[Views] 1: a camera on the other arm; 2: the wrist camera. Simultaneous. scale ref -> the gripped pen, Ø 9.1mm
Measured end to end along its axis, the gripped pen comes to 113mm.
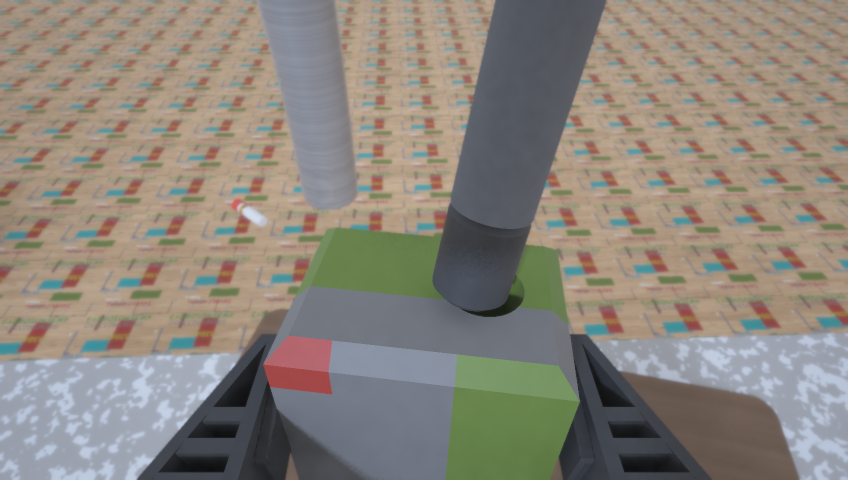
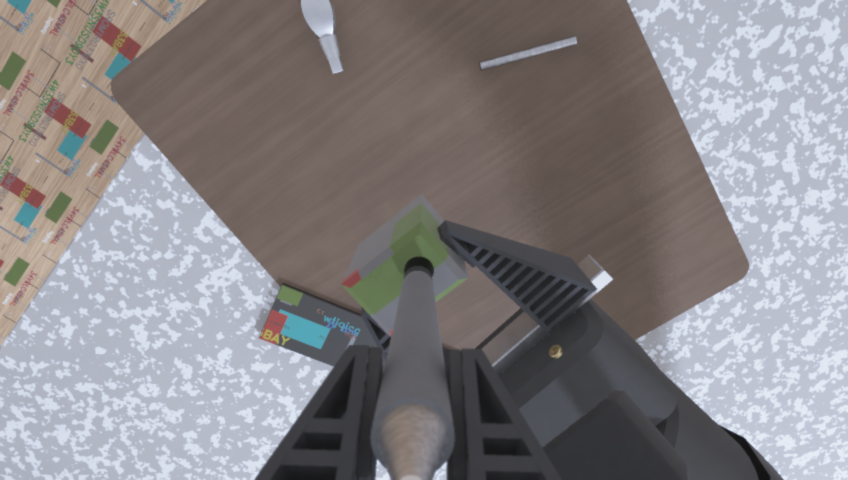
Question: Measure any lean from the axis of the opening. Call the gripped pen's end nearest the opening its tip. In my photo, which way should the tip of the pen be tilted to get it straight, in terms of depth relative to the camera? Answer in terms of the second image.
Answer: Toward the camera
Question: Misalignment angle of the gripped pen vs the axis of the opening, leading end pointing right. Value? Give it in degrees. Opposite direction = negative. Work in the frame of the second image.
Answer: 0
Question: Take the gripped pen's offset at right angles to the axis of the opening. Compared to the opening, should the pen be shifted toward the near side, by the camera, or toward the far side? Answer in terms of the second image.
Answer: Toward the near side, 2.8 mm.
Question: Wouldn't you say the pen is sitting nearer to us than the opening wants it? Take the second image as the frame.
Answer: No
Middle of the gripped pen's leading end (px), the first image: [468, 291]
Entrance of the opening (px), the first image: [485, 287]
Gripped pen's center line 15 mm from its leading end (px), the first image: [500, 175]
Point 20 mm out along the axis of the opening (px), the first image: [505, 137]
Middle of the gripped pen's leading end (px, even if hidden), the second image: [417, 279]
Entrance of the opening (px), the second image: [419, 270]
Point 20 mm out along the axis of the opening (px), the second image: [418, 295]
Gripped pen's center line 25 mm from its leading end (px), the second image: [417, 295]
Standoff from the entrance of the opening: 0.9 mm
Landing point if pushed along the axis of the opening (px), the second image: [417, 278]
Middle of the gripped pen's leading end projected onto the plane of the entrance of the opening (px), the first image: [467, 297]
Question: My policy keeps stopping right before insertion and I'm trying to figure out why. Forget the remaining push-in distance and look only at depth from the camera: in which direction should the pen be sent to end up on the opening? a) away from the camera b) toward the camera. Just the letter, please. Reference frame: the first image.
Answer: a
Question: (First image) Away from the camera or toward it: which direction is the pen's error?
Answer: Toward the camera.
